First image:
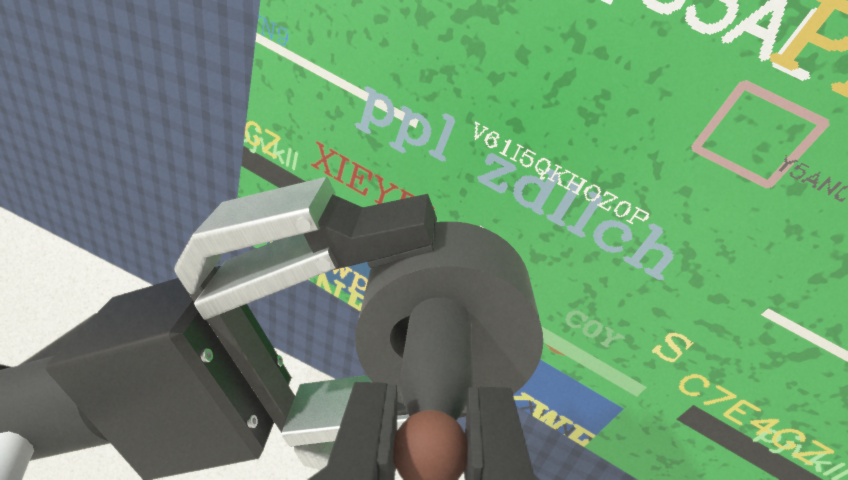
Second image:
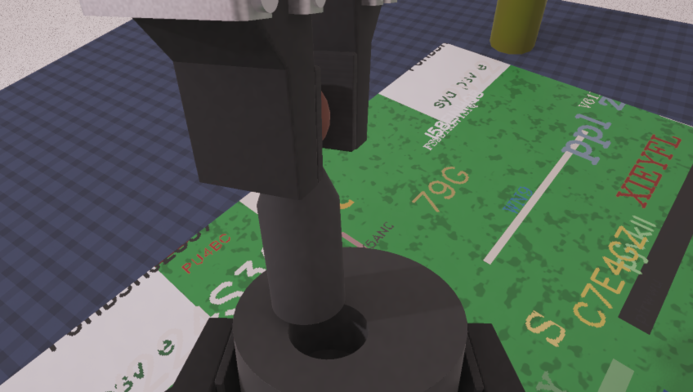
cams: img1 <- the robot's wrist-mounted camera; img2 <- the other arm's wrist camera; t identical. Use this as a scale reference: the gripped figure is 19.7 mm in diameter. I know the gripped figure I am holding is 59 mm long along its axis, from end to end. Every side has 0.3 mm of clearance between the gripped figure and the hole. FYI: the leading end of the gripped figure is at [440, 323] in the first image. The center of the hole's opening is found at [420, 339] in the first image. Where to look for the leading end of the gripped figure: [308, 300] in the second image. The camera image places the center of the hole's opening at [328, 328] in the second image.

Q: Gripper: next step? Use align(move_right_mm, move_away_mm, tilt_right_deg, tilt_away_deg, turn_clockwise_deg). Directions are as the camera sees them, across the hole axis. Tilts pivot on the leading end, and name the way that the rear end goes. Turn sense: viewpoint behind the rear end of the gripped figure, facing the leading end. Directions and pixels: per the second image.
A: align(4.9, -9.1, 3, 1, 0)
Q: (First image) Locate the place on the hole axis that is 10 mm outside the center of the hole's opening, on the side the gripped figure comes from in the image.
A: [419, 360]
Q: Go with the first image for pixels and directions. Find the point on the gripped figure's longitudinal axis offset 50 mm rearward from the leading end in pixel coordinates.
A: [430, 448]
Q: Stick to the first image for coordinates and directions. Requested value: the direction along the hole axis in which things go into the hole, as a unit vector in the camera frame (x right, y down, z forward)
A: [0.04, -0.48, 0.88]
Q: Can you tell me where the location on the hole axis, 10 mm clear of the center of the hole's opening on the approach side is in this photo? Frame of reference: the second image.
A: [328, 296]
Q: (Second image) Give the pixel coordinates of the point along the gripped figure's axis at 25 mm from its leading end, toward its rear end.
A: [300, 219]
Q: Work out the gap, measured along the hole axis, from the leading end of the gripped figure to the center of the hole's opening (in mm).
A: 1.8 mm
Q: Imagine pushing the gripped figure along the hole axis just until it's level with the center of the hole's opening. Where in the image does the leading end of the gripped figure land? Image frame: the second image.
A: [309, 305]
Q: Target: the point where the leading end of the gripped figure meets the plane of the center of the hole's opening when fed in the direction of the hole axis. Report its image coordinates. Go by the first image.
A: [440, 319]
